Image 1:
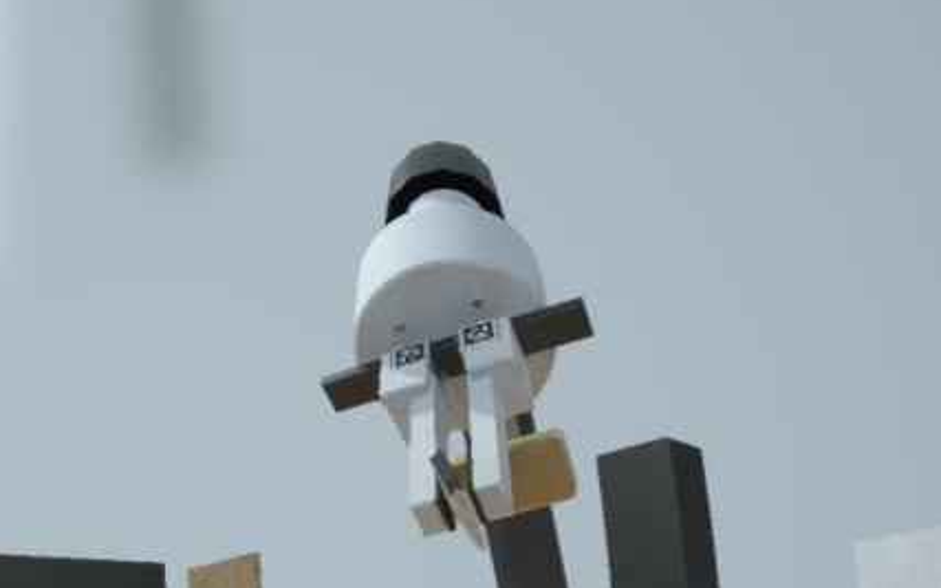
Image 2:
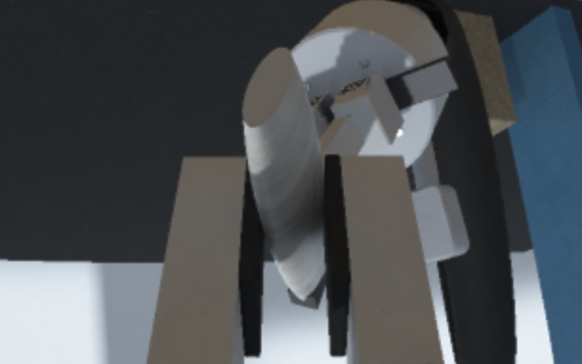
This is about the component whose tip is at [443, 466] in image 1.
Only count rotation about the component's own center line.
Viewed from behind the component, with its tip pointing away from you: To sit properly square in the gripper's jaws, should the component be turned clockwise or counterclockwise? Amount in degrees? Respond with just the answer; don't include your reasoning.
counterclockwise, 19 deg

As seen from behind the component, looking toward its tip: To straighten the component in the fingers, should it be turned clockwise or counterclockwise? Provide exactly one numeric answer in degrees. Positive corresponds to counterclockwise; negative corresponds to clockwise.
19

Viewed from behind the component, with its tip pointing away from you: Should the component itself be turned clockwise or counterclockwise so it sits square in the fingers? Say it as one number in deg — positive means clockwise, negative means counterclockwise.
-19

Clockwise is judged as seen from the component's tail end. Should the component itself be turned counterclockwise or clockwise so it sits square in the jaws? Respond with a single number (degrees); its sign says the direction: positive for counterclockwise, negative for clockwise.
19
